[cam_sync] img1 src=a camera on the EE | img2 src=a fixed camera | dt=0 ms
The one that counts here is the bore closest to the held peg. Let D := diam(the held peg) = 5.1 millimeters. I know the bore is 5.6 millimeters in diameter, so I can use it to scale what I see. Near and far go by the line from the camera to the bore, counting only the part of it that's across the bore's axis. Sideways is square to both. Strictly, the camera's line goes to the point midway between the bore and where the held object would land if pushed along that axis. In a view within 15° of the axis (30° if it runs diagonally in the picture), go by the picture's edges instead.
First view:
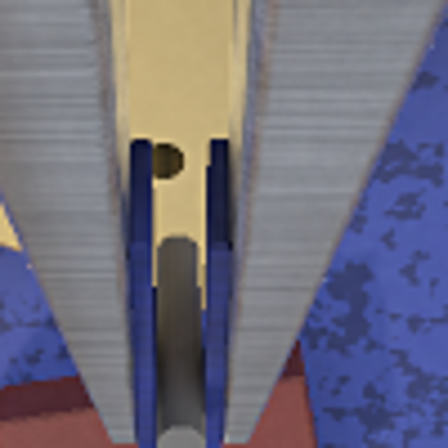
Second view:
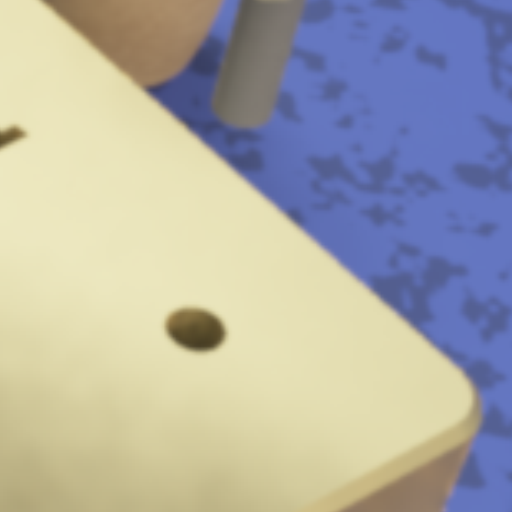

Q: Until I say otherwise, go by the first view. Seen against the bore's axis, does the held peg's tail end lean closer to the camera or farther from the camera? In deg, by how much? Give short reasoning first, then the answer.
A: If it were straight, the held peg would be seen about 33° from end-on
It's seen about 32° from end-on
Its tail end leans 33 - 32 = 1° closer to the camera, so its tip points farther from the camera
=> 1° closer
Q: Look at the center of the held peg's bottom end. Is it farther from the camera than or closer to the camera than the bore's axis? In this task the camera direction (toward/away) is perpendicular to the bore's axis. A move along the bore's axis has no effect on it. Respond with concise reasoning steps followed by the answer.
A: The first view: tip at (177, 252), bore at (163, 161)
The second view: tip at (241, 107), bore at (195, 329)
Let g be the gap along the axis, d the offset away from the first view's camera, and s the offset to the right in the first view
s ≈ 1.8 mm
In the first view it looks 10.8 mm out along the axis: 0.49 g + 0.87 d - 0.01 s = 10.8
In the second view it looks 19.1 mm out along the axis: 0.69 g - 0.17 d + 0.71 s = 19.1
Solving: g = 25.4 mm, d = -1.9 mm
=> closer
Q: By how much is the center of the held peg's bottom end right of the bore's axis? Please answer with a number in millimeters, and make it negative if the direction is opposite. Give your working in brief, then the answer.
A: Tip at (177, 252), bore at (163, 161)
Gap along the axis ≈ 25.5 mm
Pushed straight in, it lands at (177, 147)
Its miss has a component of 13.4 px right
Scale that way ≈ 7.62 px/mm
Offset = 13.4 / 7.62 = 1.8 mm
=> 1.8
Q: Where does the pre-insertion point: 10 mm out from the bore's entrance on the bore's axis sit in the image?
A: (163, 200)
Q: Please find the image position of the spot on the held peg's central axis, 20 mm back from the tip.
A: (179, 350)
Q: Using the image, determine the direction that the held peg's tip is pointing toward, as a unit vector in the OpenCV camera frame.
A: [-0.01, -0.61, 0.79]
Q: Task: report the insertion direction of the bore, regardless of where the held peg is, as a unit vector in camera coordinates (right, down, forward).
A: [-0.01, -0.61, 0.79]
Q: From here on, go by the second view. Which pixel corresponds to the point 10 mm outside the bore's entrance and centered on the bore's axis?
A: (218, 254)
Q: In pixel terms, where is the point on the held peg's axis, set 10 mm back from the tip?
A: (266, 20)
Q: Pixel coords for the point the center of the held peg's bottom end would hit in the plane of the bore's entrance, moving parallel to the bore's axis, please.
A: (183, 308)
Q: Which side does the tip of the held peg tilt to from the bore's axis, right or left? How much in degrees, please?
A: 0°
